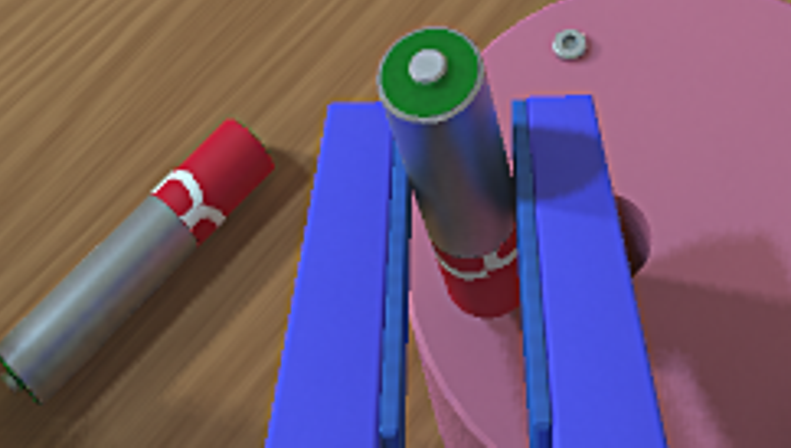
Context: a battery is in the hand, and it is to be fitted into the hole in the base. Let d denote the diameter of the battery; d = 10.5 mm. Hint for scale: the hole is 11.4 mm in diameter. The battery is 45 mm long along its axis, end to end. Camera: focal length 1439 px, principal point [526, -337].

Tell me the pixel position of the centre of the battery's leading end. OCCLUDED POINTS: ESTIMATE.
[490, 274]

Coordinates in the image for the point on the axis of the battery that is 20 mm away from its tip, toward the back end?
[465, 191]

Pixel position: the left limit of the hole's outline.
[558, 242]

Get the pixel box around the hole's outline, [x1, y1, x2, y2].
[557, 193, 651, 285]

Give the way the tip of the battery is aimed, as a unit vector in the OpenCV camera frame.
[0.12, 0.73, 0.67]

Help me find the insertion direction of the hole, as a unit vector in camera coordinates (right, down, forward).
[0.05, 0.72, 0.69]

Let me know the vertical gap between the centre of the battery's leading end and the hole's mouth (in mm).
4.7

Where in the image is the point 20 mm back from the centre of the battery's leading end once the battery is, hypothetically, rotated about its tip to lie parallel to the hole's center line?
[477, 195]

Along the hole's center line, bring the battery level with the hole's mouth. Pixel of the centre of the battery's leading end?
[492, 291]

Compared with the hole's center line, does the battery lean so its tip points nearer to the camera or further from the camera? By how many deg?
1.5° nearer

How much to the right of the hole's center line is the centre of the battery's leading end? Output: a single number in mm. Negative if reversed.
-14.0

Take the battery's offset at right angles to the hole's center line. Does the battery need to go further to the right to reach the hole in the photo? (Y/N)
Y

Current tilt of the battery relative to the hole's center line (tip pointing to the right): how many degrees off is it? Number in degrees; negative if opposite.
3.8

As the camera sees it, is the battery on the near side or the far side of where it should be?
the near side

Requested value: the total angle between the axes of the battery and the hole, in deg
4.1
